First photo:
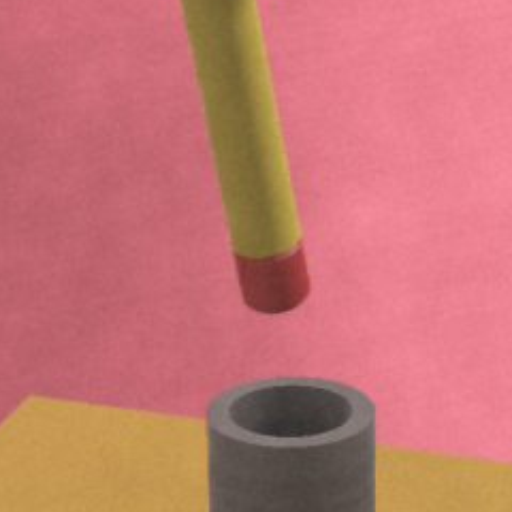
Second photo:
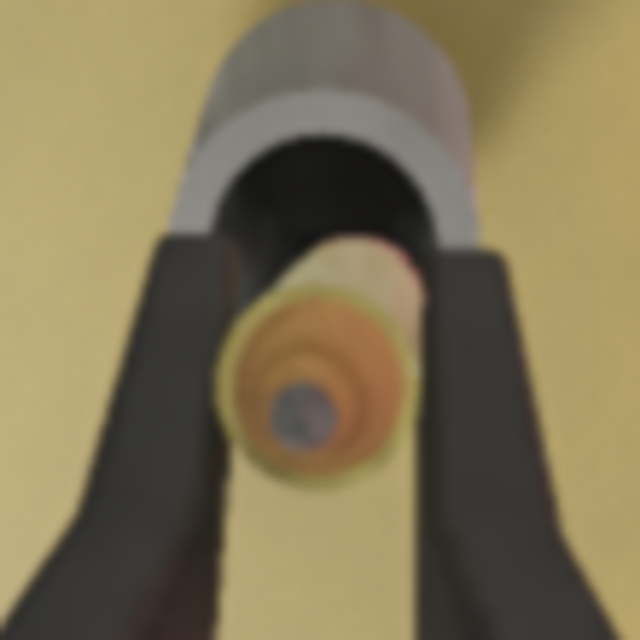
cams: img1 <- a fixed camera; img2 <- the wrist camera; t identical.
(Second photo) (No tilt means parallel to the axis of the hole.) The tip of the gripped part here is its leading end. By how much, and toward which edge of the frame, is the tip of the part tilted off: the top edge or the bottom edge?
12° toward the bottom edge
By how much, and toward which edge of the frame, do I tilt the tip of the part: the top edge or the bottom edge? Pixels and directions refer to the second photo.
12° toward the top edge
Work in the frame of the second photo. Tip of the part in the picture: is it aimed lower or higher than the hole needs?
lower
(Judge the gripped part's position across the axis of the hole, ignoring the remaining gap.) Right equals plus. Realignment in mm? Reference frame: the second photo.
-2.5 mm
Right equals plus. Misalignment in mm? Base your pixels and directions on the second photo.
2.5 mm
